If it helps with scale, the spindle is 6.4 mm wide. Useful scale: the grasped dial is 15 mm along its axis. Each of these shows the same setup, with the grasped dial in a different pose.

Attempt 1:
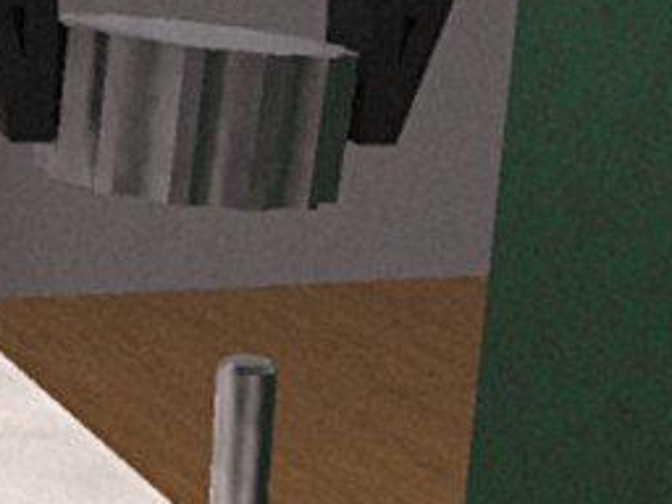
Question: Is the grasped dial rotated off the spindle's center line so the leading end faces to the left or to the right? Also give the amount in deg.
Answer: 4.1° left

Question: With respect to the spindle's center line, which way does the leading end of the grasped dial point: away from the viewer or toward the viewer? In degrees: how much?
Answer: 0.4° toward

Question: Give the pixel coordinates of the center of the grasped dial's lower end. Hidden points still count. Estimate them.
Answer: (185, 179)

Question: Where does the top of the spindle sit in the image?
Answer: (248, 360)

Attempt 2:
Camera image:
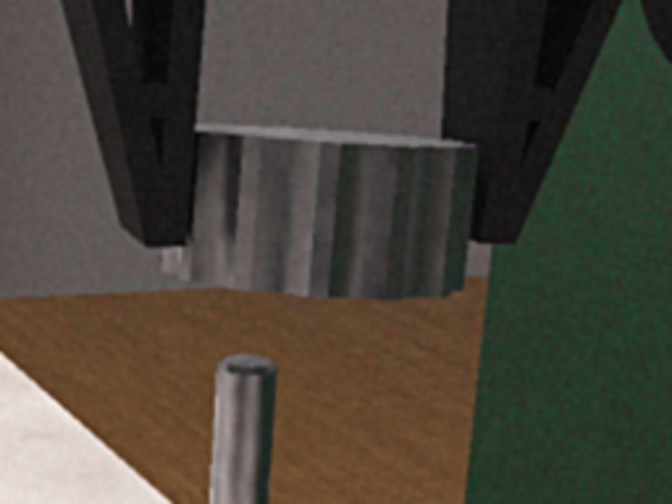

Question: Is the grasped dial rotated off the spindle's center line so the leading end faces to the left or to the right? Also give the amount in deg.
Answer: 0.7° left

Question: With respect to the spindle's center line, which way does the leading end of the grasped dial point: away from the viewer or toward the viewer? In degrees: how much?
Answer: 5.4° toward

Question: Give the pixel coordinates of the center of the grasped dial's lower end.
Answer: (310, 277)

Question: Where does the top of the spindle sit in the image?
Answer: (248, 360)

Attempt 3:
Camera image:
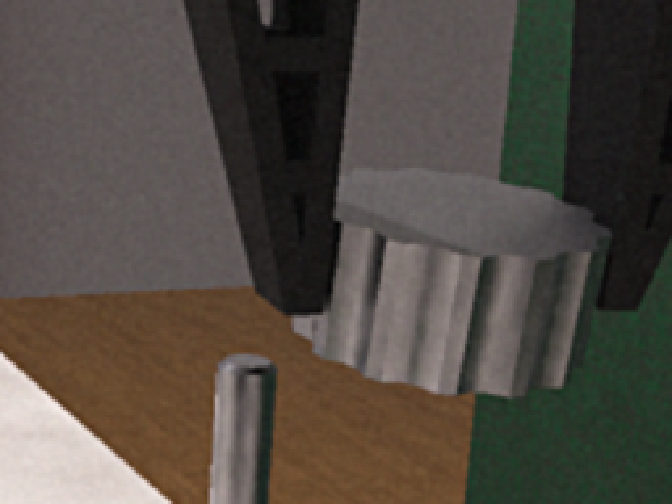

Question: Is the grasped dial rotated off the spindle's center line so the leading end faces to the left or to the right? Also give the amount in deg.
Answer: 3.9° left

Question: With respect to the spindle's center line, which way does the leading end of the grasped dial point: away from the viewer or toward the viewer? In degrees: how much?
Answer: 6.1° away

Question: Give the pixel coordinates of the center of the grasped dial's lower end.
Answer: (435, 339)

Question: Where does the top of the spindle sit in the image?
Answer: (248, 360)

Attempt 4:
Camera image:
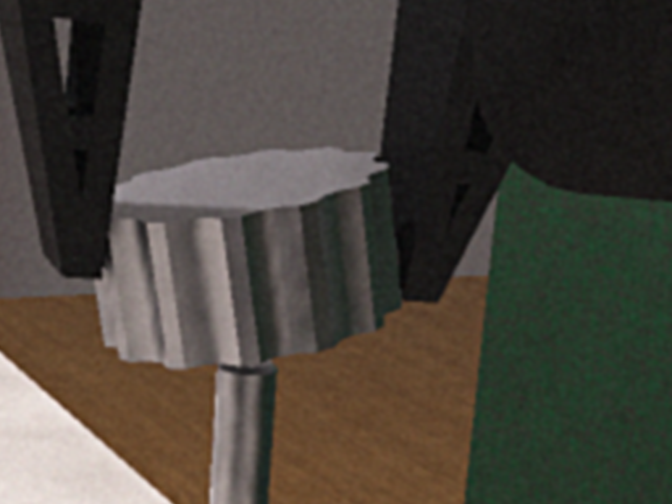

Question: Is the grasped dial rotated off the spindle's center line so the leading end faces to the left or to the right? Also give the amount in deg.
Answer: 10.8° right

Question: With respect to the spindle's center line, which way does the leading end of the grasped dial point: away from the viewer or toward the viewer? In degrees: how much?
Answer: 2.6° away

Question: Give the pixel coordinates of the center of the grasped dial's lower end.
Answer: (252, 319)

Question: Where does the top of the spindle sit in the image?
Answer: (248, 360)

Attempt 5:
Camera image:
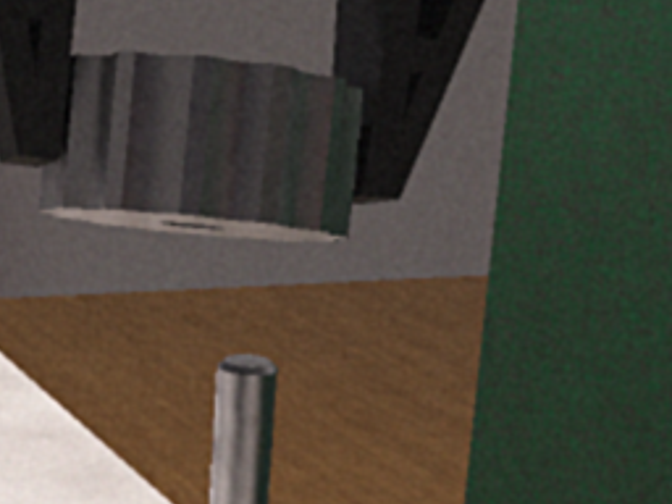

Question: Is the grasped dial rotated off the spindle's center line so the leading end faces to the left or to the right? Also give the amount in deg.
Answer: 2.4° left

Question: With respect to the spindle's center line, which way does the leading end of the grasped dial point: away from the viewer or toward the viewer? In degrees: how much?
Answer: 14.0° toward

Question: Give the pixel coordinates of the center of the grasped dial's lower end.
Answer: (193, 225)

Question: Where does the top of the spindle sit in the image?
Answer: (248, 360)

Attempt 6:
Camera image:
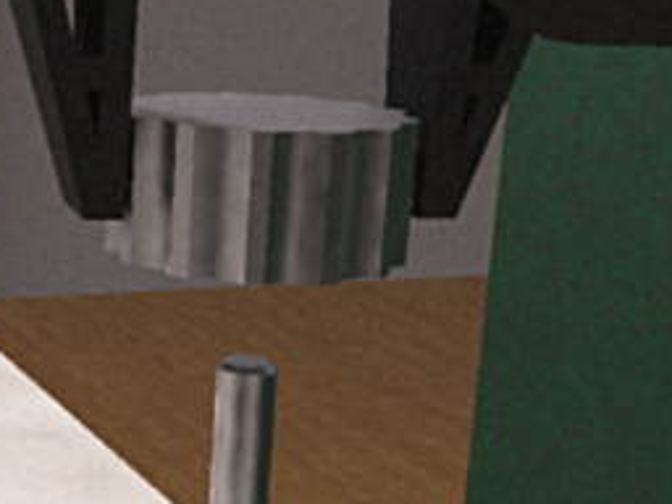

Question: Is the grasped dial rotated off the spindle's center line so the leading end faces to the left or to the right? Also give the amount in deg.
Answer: 0.0°

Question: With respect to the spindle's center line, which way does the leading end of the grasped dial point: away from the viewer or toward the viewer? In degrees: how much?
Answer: 0.0°

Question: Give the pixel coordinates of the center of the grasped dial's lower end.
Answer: (254, 252)

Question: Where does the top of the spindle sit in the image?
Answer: (248, 360)

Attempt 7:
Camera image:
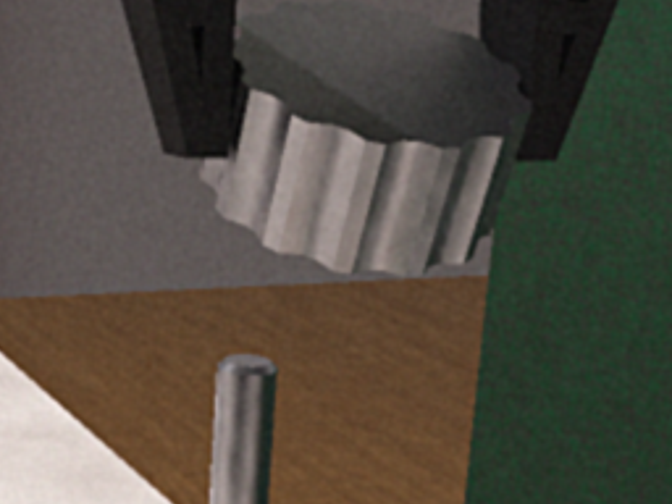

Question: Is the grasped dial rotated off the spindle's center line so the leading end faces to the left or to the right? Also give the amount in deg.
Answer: 8.2° left

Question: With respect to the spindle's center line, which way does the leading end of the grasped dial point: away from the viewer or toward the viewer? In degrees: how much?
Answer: 20.3° away

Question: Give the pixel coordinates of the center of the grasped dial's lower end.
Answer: (346, 193)

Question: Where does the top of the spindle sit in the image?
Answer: (248, 360)

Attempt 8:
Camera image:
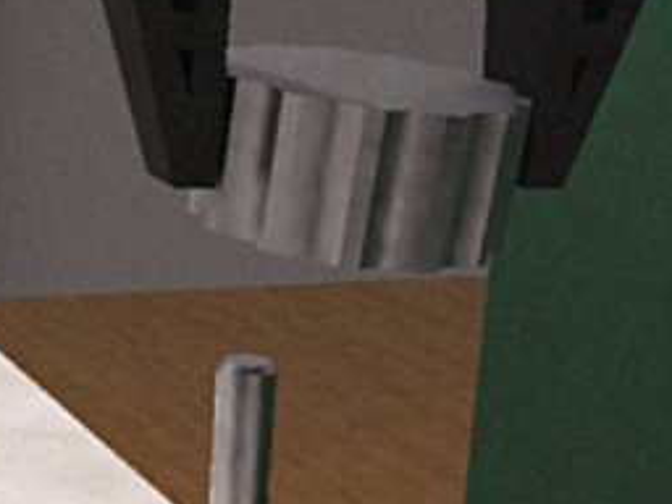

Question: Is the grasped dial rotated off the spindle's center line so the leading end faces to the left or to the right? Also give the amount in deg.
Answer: 4.9° left

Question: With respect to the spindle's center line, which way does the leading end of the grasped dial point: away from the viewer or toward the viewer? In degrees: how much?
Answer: 4.1° away

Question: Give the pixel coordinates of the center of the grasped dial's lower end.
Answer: (342, 224)

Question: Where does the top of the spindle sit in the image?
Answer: (248, 360)
